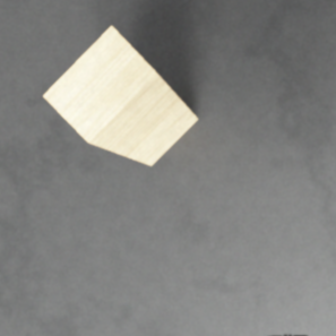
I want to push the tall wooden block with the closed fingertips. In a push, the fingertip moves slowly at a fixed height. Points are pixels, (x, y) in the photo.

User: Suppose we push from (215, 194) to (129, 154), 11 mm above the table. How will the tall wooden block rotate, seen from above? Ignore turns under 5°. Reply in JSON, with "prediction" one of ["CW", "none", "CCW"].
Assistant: {"prediction": "CW"}
